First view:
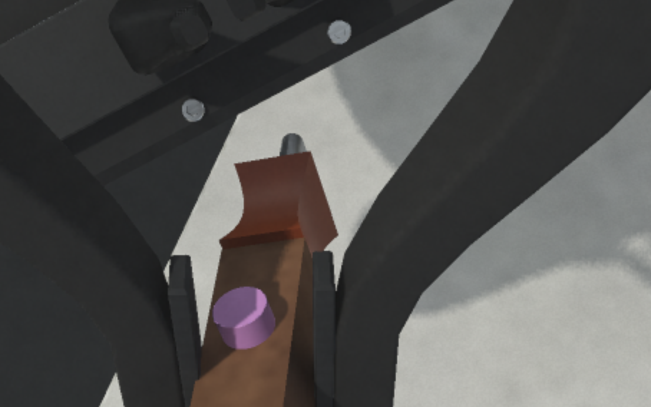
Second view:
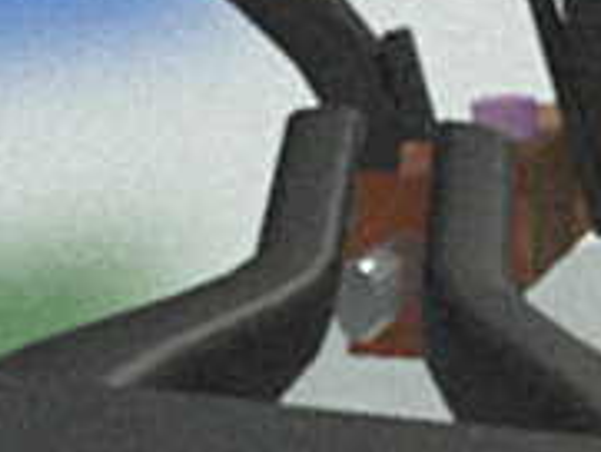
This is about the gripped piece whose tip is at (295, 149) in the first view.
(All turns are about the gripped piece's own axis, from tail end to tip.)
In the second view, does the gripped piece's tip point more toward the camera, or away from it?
Toward
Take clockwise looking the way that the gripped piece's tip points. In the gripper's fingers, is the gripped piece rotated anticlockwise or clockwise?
Anticlockwise
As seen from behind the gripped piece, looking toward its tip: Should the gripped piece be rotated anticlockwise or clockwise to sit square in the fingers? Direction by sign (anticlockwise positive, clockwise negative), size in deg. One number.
-15
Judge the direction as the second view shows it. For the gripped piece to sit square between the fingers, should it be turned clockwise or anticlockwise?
Anticlockwise
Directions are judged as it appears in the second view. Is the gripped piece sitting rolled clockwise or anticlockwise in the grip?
Clockwise
